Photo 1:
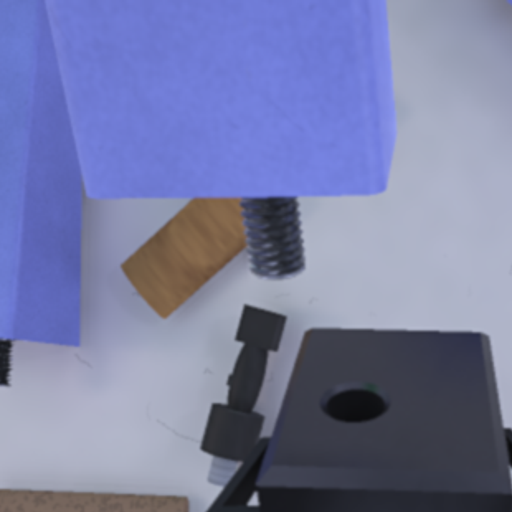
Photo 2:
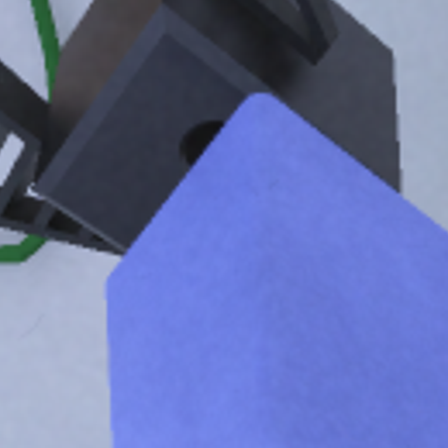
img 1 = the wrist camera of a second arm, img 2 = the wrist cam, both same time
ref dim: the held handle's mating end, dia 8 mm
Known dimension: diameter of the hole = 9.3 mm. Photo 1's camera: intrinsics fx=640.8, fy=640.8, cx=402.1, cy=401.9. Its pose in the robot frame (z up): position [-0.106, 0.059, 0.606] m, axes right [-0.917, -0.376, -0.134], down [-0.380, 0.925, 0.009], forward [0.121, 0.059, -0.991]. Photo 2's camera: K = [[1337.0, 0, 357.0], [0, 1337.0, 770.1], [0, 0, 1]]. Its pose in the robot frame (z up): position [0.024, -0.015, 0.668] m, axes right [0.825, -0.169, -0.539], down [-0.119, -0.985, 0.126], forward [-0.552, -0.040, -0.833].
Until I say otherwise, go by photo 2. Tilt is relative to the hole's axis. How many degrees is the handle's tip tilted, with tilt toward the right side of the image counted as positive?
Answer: -2°
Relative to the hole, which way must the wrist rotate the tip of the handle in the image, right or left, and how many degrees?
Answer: Right, 2 degrees
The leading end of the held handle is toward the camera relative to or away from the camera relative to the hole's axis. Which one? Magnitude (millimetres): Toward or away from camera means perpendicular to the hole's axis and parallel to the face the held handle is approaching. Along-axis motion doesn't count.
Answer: Toward, 6.7 mm
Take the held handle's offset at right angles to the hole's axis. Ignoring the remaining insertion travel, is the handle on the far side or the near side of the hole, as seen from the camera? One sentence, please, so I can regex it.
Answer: It is on the near side.
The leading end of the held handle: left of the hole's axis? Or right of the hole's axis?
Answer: Right
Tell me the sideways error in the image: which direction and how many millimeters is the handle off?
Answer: Right, 9.0 mm
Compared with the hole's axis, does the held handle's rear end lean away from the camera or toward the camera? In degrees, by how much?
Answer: Toward, 1 degree
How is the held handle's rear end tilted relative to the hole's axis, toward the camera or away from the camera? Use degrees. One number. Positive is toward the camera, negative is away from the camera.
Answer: 1
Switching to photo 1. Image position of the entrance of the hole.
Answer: (355, 401)
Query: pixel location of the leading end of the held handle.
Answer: (278, 269)
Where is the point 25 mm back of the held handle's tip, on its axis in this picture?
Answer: (251, 72)
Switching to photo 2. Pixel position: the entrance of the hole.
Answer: (217, 157)
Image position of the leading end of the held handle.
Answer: (281, 201)
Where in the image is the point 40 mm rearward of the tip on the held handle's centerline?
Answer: (288, 402)
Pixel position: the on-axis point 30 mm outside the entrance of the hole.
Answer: (207, 287)
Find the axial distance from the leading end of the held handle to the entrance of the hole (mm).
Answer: 19.7 mm
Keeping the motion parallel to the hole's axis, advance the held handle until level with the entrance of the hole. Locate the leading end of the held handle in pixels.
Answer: (283, 118)
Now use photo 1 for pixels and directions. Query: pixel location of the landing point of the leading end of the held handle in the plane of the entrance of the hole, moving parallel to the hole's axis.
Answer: (291, 385)
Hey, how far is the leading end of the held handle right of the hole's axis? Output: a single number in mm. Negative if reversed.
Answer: -9.7
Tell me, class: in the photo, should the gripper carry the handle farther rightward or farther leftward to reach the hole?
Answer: It should carry it farther rightward.
